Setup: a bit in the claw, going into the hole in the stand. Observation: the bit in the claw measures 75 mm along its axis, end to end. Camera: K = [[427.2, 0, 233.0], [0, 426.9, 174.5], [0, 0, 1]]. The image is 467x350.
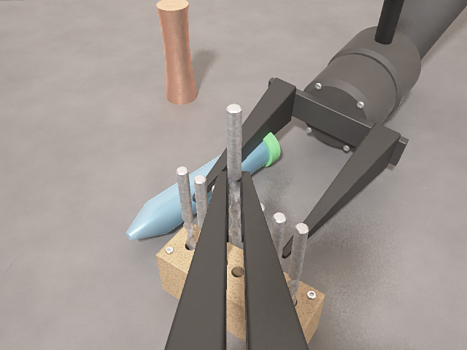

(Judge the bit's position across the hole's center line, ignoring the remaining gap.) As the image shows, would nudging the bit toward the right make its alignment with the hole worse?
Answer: No
